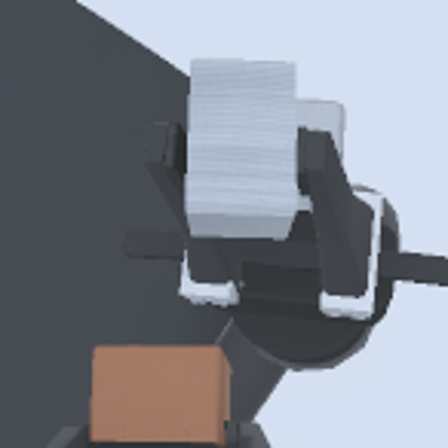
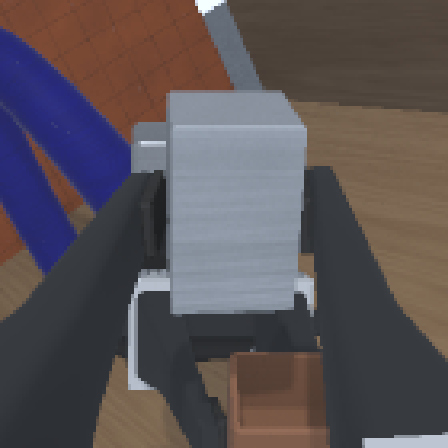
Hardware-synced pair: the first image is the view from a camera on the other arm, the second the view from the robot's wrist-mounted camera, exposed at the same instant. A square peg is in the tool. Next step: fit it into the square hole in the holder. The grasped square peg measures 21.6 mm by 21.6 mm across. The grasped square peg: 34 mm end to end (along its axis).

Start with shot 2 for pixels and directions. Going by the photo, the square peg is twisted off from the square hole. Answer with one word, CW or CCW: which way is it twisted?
CCW
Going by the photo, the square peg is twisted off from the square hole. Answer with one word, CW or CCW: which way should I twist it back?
CW
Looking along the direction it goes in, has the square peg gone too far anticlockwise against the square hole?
Yes
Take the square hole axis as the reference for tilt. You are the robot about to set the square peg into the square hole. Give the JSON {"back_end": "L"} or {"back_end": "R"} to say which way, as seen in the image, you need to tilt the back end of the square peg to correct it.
{"back_end": "R"}
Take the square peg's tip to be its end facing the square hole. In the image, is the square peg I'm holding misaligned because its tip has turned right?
Yes
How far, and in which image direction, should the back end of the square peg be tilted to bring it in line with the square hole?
2° to the right
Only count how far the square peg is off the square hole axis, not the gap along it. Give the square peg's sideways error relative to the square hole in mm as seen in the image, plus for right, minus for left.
-14.3 mm
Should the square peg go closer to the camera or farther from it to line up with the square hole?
Farther
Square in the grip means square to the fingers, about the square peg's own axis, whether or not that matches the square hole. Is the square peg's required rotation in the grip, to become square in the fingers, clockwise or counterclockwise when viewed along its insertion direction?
Clockwise
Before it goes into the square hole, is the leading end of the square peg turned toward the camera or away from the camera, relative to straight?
toward
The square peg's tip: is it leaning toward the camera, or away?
toward
